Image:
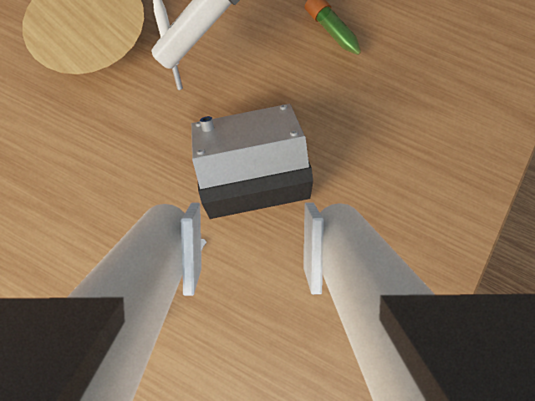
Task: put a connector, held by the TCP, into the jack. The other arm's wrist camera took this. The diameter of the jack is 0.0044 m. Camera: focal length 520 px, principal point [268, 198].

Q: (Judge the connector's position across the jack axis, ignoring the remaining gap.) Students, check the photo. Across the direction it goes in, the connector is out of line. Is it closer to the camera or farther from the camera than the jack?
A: Farther
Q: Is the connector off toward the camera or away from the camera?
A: away from the camera
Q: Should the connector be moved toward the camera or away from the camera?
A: toward the camera
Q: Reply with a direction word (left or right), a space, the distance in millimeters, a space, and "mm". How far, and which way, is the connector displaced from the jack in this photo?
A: left 11.5 mm
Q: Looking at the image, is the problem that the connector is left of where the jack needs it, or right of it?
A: It's left of it.
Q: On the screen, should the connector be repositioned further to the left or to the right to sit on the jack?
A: It should be repositioned further to the right.
